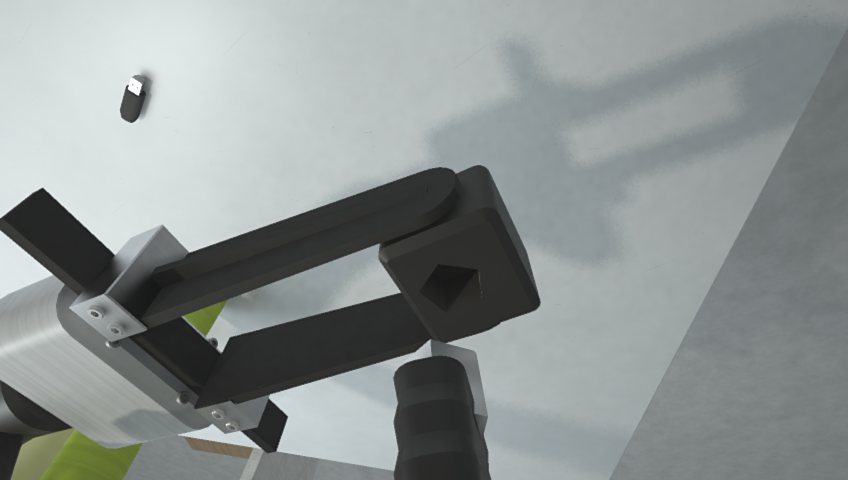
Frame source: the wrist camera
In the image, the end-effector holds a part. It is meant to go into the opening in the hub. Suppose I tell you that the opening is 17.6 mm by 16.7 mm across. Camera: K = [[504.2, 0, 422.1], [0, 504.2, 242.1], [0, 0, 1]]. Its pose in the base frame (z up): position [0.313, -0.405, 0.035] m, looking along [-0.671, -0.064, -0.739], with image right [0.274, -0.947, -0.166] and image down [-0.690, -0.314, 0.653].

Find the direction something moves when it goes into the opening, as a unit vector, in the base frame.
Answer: [-0.14, 0.13, -0.98]

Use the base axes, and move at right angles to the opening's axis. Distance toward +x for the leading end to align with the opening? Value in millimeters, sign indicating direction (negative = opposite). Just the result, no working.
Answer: -2.2

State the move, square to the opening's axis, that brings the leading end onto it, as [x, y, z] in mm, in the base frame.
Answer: [-2.2, -5.3, -0.4]

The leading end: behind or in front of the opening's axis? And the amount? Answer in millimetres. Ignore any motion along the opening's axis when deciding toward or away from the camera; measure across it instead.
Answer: 3.9 mm in front

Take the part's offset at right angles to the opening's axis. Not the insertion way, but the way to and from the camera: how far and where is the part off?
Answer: 3.9 mm too close to the camera

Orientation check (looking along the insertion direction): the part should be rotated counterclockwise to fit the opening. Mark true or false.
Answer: True

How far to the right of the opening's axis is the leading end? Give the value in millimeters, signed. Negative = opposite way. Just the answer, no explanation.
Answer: -4.3

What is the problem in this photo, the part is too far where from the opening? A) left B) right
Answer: A

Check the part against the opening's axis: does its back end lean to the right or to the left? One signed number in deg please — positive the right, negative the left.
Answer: 3.0

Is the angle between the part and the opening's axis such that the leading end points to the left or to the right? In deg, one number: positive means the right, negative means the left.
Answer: -3.0

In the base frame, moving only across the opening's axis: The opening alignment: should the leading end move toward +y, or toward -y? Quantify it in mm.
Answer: 5.3 mm -y

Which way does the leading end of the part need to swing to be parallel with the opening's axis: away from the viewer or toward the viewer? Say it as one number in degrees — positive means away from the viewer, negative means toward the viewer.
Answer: -1.2
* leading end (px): [439, 366]
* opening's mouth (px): [452, 288]
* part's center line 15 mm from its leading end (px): [445, 426]
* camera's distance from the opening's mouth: 13.6 cm
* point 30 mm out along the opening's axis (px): [459, 377]
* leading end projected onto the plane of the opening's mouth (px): [436, 277]
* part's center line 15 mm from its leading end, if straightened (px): [441, 427]
